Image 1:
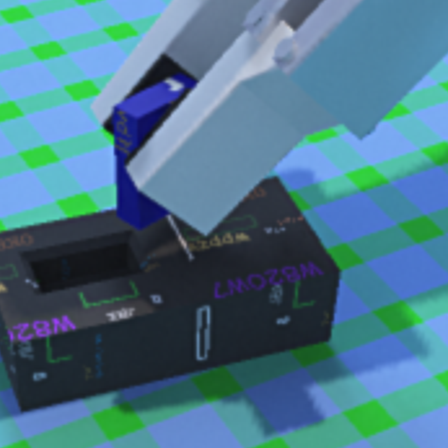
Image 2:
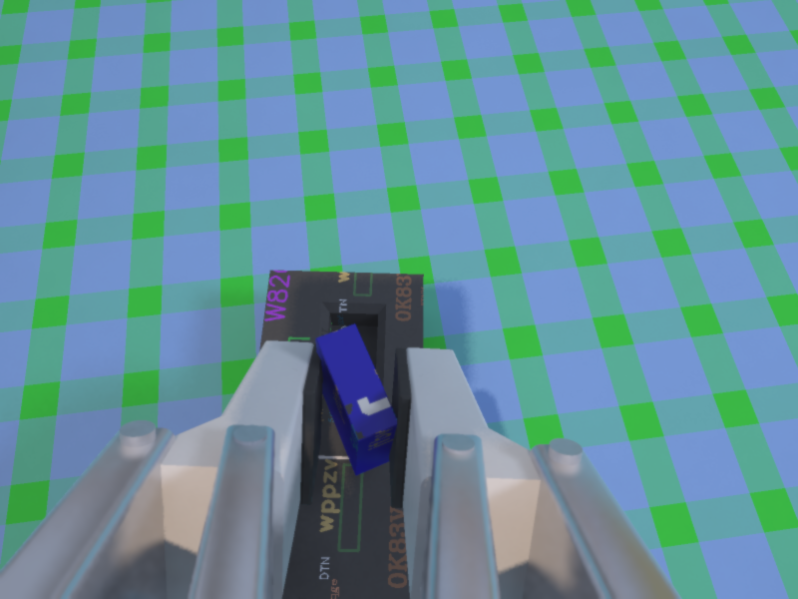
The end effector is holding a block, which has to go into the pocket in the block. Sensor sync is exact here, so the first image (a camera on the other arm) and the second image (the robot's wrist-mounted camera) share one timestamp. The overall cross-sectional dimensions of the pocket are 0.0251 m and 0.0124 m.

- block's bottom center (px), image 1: (160, 206)
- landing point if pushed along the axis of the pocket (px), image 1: (159, 239)
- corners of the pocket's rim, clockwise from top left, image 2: (329, 309), (378, 310), (374, 407), (321, 405)

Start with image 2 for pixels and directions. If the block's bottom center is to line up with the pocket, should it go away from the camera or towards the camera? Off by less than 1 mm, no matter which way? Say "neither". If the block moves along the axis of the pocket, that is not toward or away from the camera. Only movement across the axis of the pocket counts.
away

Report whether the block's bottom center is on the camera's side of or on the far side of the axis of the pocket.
camera's side

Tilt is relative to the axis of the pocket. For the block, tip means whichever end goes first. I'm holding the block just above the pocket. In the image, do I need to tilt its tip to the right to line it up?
Yes

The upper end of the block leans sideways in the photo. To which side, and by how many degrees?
Right, 3°
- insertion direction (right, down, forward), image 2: [-0.01, 0.46, 0.89]
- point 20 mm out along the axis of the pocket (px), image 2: (346, 322)
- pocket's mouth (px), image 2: (350, 356)

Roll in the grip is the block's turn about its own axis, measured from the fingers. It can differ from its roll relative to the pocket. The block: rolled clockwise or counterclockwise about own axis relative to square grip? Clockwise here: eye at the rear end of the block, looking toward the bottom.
counterclockwise
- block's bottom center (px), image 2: (354, 424)
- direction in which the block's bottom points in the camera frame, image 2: [-0.07, 0.46, 0.89]
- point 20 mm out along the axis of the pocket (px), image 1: (82, 191)

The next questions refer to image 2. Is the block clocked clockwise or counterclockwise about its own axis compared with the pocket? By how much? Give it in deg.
25° counterclockwise
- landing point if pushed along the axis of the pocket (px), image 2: (356, 436)

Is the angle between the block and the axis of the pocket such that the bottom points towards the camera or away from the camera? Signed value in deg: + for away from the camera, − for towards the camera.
1
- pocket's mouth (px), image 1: (85, 261)
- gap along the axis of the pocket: 9.7 mm
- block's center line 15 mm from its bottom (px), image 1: (159, 150)
